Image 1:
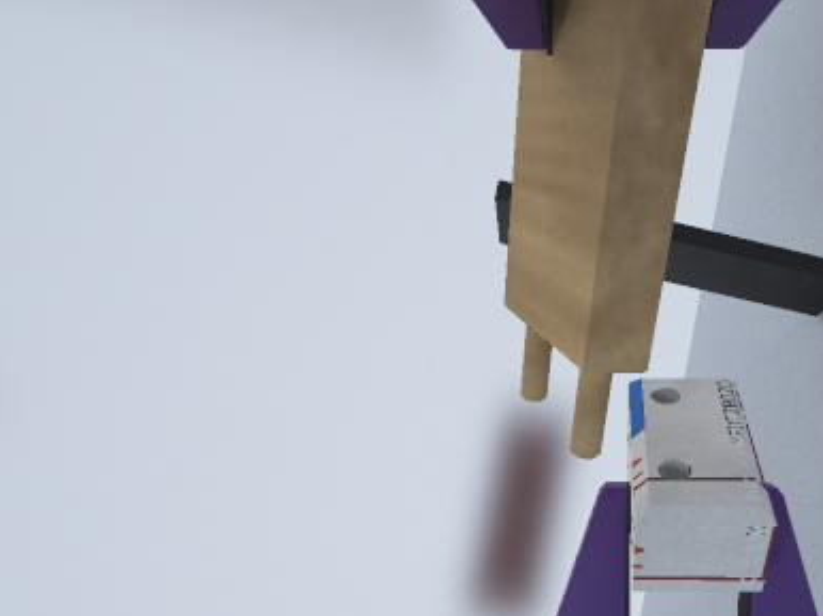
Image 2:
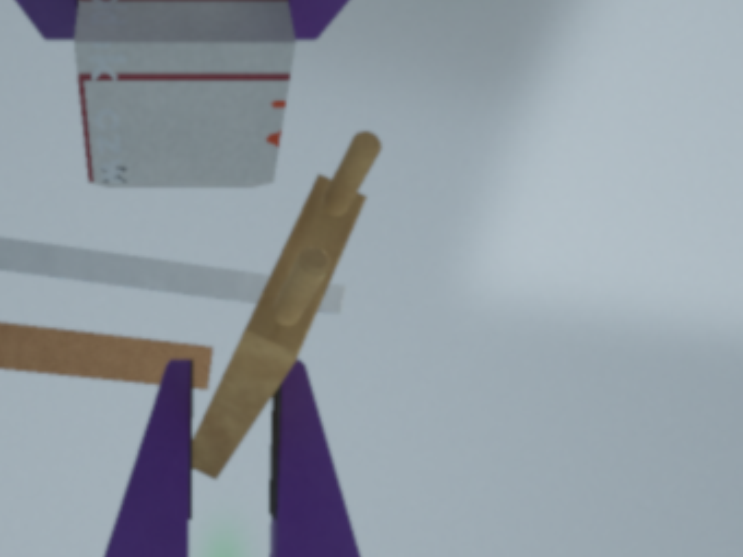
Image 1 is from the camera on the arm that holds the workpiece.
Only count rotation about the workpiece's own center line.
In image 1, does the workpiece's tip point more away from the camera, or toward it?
Away
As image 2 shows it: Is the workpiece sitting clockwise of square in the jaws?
Yes
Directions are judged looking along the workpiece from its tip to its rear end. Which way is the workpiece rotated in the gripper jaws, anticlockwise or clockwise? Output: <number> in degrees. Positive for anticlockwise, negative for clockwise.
-24
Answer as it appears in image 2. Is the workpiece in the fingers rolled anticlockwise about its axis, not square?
No
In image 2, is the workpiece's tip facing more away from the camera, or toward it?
Toward
